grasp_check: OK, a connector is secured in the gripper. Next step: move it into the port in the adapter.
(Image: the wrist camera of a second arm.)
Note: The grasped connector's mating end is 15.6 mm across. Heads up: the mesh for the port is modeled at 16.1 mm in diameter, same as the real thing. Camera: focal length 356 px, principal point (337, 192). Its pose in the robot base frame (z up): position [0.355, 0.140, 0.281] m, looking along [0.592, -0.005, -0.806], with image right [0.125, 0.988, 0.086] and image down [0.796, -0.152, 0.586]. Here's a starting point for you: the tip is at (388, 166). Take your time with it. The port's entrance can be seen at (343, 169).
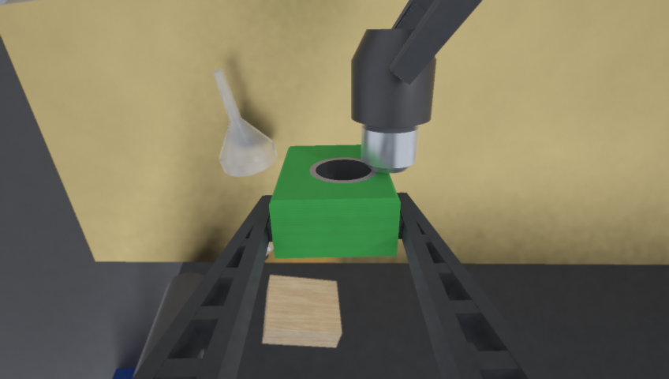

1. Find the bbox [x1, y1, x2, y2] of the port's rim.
[315, 159, 371, 180]
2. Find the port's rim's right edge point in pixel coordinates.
(371, 169)
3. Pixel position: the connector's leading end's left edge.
(369, 166)
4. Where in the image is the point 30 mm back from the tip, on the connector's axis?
(393, 53)
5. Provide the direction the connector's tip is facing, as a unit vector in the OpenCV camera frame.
[0.01, 0.91, 0.42]
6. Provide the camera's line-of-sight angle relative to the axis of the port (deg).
68°
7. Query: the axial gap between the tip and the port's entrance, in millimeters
1.0 mm
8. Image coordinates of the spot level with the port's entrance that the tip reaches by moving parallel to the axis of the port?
(388, 169)
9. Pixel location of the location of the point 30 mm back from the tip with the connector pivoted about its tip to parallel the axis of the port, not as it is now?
(393, 53)
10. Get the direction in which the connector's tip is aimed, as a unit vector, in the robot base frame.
[0.97, -0.13, 0.20]
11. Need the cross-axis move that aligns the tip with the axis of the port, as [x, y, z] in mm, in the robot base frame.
[-1.3, -12.5, -1.7]
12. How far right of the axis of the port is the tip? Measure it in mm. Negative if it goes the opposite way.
12.7
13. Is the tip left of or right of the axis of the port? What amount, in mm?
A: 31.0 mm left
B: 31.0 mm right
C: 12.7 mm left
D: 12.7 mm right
D
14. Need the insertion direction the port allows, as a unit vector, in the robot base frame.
[0.98, -0.12, 0.18]
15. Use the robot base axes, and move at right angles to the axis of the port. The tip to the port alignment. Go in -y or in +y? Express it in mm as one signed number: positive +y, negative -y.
-12.5
